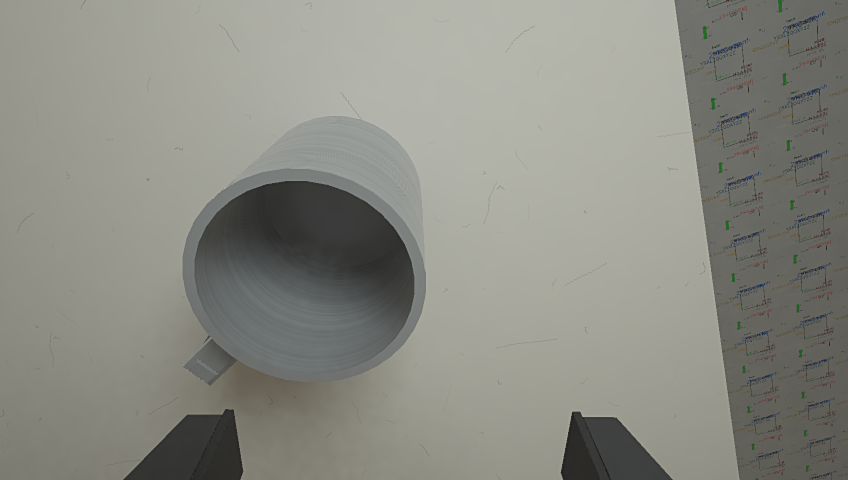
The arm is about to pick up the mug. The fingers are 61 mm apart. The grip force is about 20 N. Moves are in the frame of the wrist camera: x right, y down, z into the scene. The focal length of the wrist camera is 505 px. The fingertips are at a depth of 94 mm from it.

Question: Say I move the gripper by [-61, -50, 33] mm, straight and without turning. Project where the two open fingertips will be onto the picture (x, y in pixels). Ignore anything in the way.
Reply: [42, 189] and [288, 194]

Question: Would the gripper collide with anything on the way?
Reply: No

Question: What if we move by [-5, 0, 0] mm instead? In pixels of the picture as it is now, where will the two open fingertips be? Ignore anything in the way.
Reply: [212, 440] and [538, 442]

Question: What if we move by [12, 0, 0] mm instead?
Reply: [305, 440] and [630, 442]

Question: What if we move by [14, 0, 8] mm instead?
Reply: [322, 423] and [620, 425]

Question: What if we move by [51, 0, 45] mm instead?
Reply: [486, 375] and [705, 377]

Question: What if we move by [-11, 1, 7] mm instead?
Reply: [195, 432] and [501, 434]

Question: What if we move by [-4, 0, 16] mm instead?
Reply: [248, 411] and [529, 413]

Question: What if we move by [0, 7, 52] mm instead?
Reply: [305, 392] and [515, 394]
